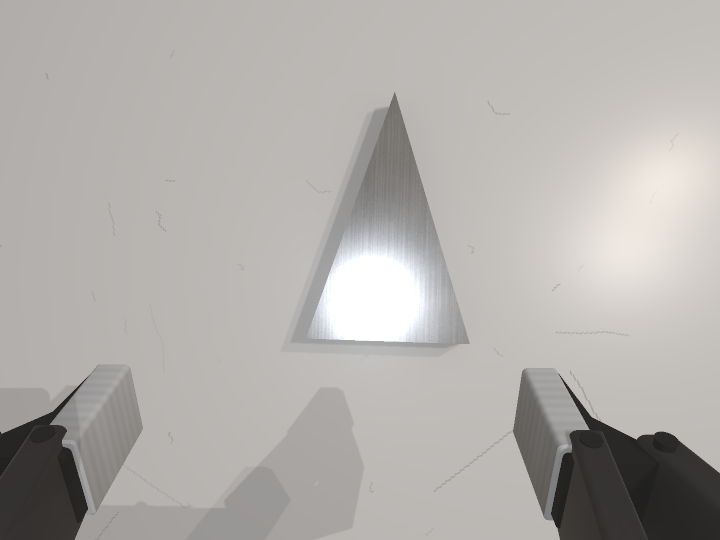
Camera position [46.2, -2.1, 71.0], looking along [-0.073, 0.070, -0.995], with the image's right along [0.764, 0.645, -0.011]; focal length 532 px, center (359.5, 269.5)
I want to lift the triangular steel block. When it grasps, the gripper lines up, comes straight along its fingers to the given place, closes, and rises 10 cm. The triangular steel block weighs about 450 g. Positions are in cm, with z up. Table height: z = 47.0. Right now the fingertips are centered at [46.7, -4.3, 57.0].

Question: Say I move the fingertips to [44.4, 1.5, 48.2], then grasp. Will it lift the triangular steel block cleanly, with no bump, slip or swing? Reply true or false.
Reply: true

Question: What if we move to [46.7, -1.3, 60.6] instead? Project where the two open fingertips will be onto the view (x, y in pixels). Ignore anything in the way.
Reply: [161, 304] and [663, 307]

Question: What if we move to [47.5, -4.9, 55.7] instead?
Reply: [163, 426] and [512, 429]

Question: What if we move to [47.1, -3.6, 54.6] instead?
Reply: [193, 377] and [516, 380]

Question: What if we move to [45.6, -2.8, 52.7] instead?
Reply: [198, 325] and [483, 327]
